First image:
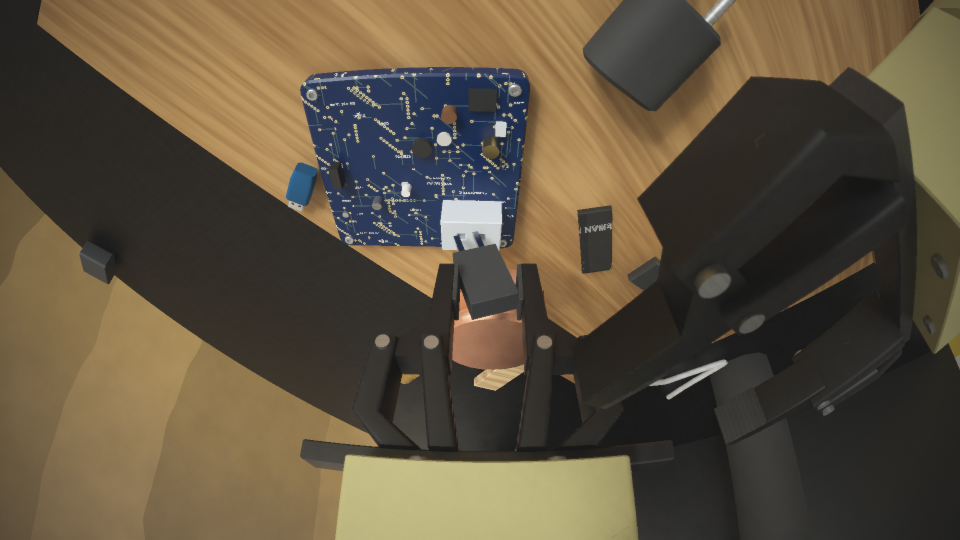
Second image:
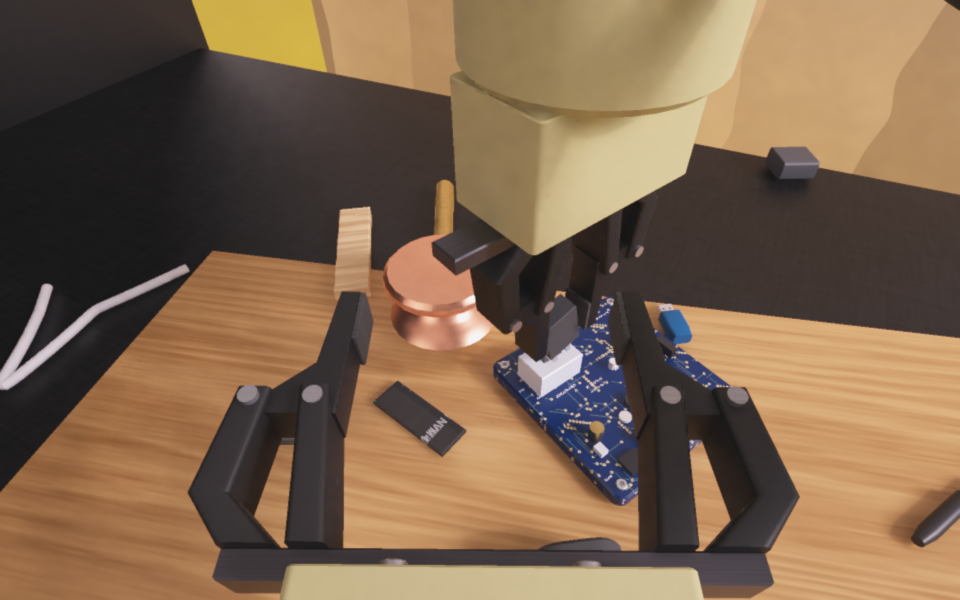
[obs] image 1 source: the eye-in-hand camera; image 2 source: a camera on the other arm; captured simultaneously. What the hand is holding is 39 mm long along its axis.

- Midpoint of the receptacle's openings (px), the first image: (471,237)
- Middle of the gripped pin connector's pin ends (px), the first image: (465,235)
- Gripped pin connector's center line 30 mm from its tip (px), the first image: (487,287)
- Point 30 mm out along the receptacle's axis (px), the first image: (468,294)
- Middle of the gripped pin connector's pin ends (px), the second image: (560,354)
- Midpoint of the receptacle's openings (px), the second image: (550,355)
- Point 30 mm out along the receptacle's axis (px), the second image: (555,310)
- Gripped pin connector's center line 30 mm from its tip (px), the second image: (555,323)
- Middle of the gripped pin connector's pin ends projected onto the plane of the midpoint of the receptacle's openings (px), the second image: (559,358)
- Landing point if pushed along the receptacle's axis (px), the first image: (466,230)

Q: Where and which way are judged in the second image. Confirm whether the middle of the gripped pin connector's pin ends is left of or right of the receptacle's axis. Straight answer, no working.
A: Right

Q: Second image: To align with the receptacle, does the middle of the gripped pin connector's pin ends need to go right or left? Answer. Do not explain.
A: Left

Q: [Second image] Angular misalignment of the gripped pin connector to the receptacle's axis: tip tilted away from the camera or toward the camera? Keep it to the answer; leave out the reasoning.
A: Away

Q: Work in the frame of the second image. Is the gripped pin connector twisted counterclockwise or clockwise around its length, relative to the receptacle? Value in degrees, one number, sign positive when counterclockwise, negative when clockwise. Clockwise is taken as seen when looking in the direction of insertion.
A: 2

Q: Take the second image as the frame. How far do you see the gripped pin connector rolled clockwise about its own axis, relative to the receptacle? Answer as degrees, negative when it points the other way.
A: -2

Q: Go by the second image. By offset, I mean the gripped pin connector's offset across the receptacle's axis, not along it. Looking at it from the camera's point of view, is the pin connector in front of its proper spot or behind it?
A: front

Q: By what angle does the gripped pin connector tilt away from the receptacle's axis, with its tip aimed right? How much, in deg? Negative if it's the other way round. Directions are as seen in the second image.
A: 8
